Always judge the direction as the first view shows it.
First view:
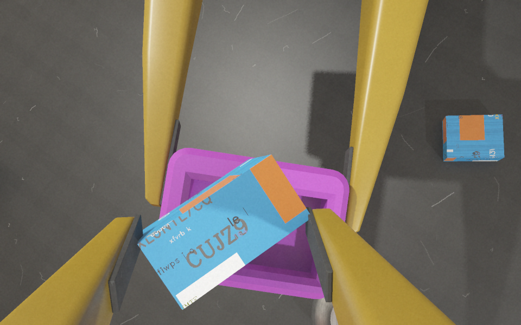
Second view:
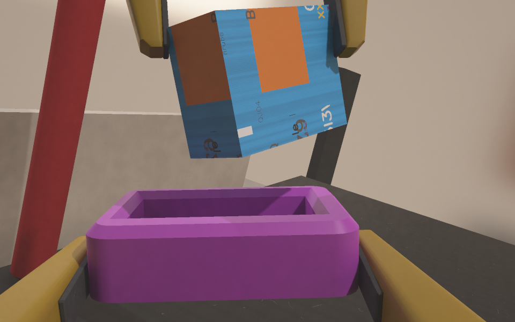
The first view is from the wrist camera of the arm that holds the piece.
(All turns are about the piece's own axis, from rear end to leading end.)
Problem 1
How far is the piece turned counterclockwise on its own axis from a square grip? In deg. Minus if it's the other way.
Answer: 31.3
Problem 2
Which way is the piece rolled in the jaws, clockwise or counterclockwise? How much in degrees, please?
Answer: 31.3° counterclockwise
